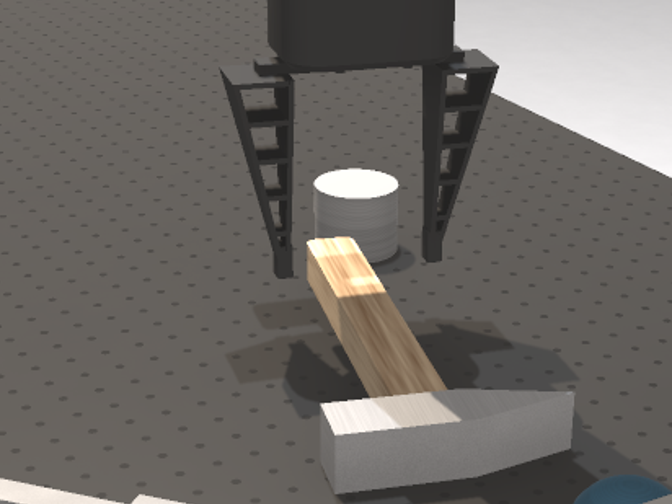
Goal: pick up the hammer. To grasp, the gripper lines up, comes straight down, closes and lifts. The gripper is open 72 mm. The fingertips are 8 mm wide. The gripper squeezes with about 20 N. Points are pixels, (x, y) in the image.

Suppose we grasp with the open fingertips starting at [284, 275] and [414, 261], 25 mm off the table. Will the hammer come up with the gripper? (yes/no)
no
